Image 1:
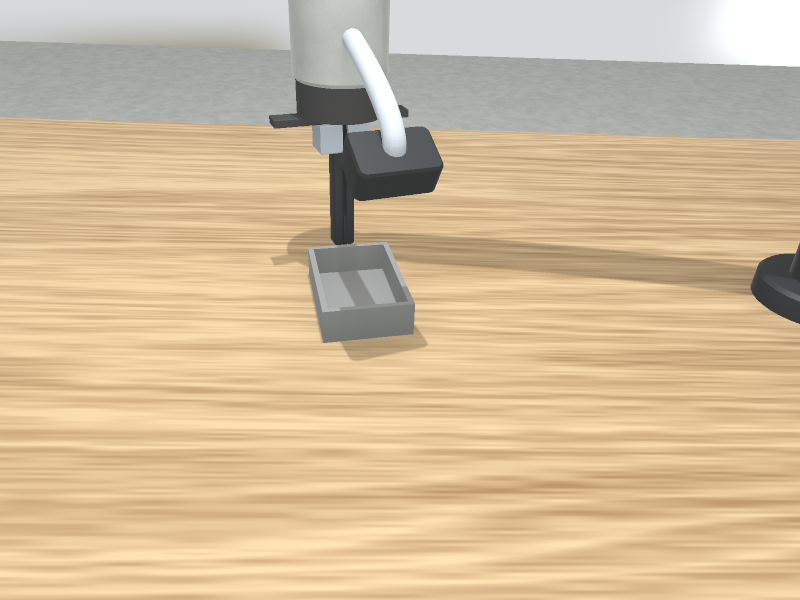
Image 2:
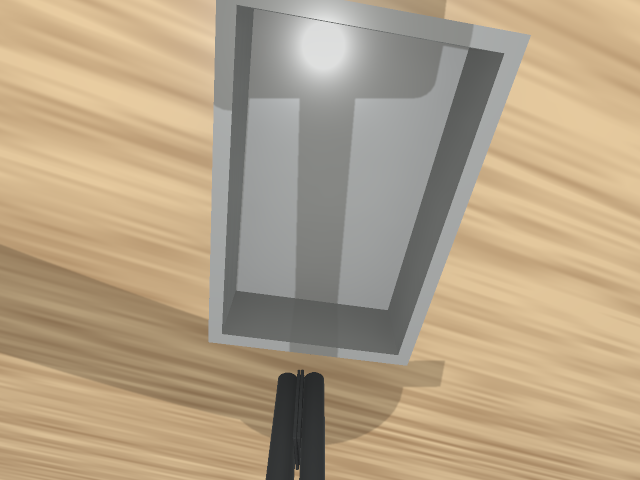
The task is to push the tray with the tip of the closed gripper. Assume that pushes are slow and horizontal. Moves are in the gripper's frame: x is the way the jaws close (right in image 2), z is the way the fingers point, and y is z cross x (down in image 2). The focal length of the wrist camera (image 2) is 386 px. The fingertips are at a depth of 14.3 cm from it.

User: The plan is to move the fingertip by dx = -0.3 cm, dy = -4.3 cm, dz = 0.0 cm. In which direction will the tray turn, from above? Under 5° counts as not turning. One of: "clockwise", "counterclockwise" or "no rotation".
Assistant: clockwise
